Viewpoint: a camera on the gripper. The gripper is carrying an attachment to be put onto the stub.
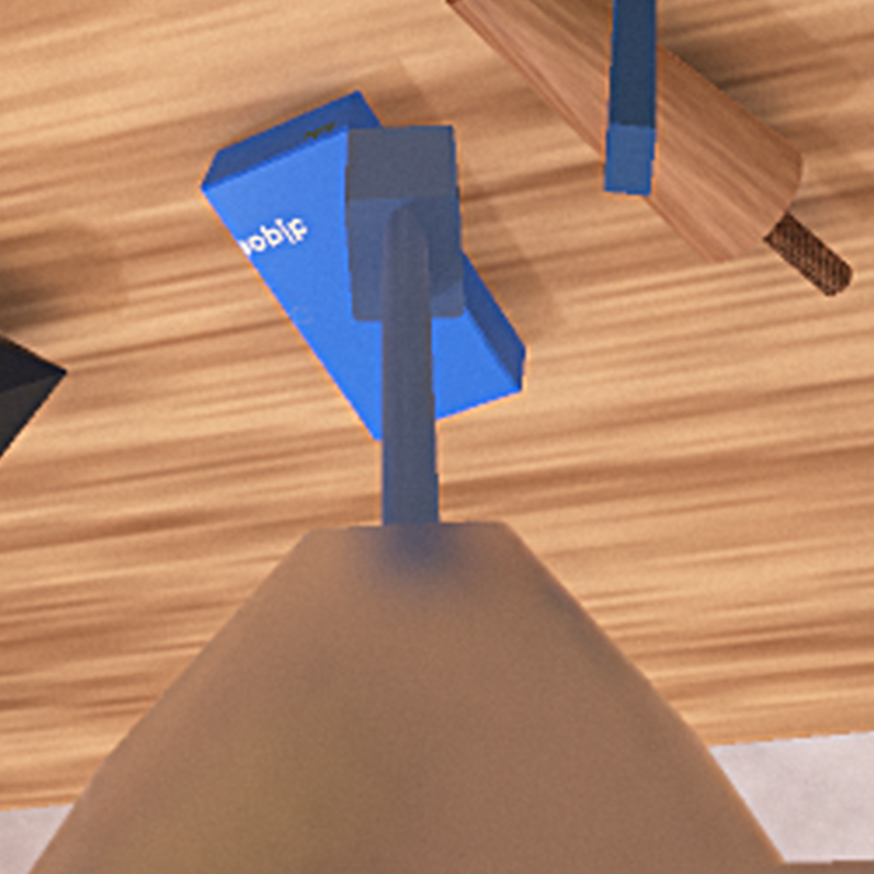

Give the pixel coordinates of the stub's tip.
x=629, y=160
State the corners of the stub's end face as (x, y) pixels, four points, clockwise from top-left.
x=609, y=123, x=657, y=128, x=650, y=196, x=603, y=191
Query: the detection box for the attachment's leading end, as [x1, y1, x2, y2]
[346, 122, 459, 243]
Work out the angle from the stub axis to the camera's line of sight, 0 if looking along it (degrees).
34
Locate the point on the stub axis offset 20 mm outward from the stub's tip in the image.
x=626, y=284
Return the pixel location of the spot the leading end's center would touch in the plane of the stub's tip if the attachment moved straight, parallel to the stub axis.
x=411, y=154
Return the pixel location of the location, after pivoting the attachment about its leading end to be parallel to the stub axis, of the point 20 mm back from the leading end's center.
x=370, y=312
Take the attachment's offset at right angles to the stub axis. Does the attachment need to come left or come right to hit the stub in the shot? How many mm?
Right, 22.9 mm
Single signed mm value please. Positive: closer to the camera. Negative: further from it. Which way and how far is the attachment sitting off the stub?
-3.8
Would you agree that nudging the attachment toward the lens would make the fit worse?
No
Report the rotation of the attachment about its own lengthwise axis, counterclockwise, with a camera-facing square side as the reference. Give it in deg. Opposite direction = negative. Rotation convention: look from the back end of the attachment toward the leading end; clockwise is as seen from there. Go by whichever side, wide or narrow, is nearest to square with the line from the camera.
2
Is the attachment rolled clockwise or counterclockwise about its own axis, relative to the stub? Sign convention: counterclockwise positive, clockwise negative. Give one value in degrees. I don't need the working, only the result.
4
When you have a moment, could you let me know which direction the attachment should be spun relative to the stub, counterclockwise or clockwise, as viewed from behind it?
Clockwise
